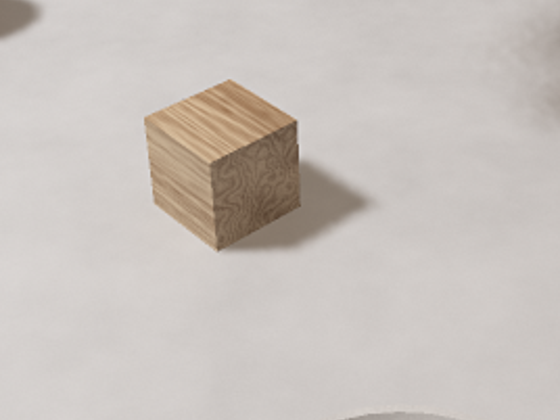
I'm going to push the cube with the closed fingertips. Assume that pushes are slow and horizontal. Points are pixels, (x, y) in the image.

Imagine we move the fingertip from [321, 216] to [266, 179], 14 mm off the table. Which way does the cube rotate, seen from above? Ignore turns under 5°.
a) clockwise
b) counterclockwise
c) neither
b
